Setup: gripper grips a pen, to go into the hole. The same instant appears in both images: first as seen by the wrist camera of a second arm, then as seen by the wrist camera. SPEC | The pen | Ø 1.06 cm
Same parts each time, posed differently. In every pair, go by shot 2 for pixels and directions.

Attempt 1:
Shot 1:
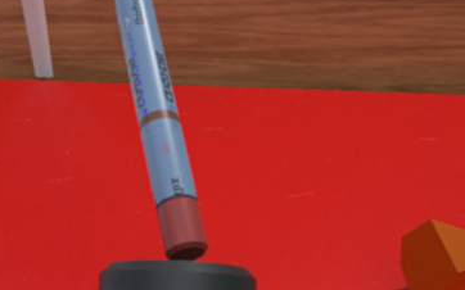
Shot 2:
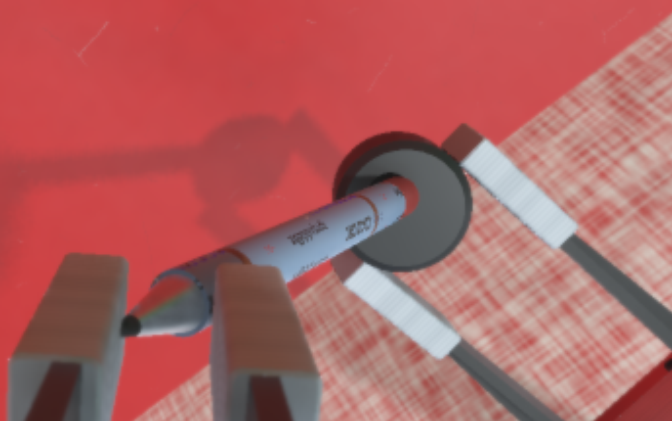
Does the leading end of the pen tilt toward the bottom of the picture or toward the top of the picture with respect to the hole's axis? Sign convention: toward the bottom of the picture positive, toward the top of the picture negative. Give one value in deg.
+1
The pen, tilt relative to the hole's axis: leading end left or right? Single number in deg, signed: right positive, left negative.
+22
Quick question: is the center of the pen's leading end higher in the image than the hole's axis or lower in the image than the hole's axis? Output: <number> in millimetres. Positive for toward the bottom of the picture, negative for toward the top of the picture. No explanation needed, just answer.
+0.1
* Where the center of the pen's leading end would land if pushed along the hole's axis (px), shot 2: (398, 194)

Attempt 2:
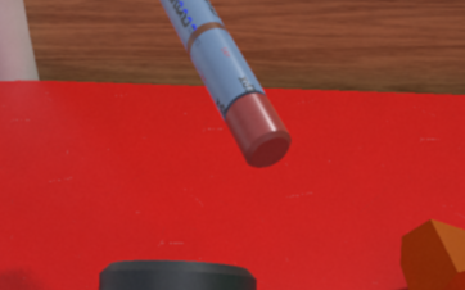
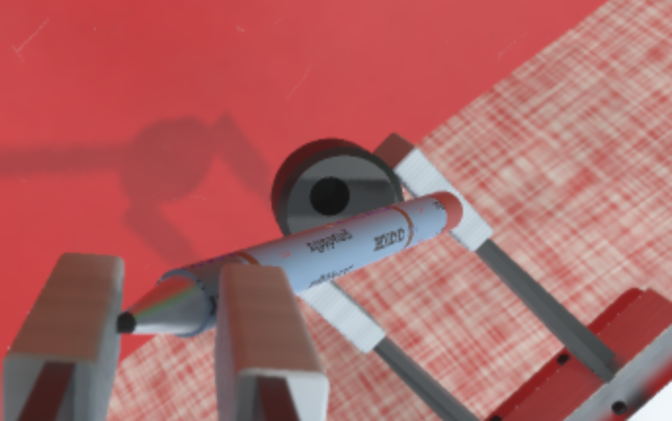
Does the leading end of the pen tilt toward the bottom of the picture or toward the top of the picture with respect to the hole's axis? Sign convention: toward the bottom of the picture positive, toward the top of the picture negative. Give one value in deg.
+2
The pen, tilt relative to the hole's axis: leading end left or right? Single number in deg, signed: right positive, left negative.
+34
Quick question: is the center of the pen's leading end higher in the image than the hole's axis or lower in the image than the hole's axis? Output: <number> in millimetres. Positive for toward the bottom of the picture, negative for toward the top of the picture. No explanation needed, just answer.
-0.6
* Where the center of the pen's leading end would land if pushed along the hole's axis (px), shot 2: (419, 194)
